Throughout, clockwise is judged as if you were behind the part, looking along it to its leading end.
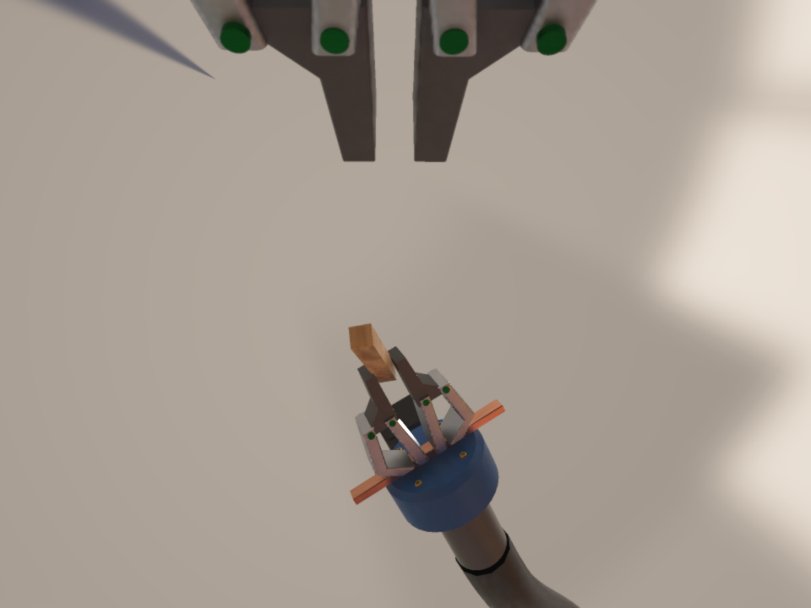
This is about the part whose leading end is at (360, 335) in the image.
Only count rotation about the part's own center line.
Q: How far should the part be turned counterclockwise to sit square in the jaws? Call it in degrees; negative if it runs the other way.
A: -23

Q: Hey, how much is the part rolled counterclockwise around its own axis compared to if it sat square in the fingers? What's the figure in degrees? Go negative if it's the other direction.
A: 23
